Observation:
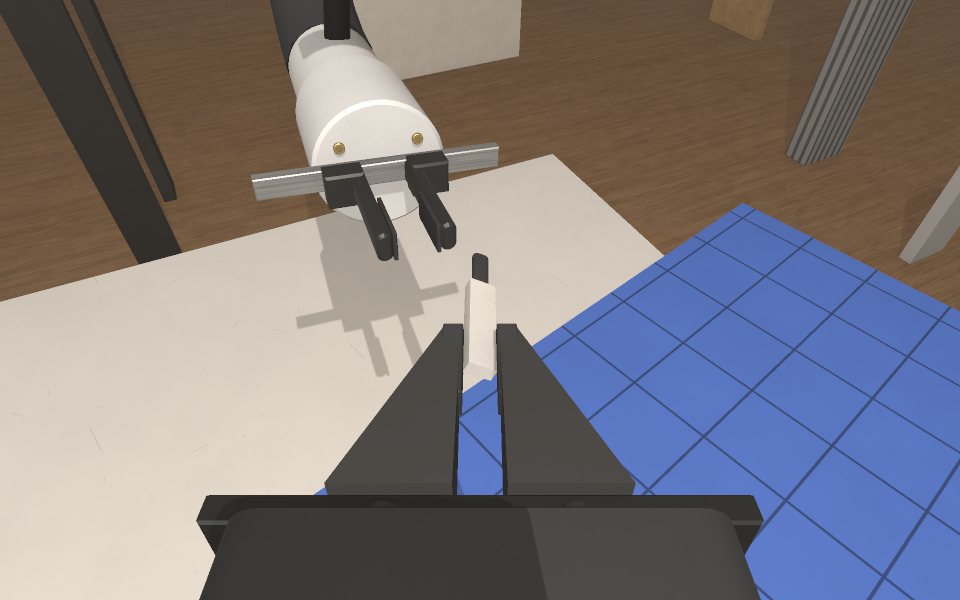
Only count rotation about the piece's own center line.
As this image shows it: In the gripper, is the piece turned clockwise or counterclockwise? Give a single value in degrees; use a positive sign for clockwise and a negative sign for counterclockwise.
25
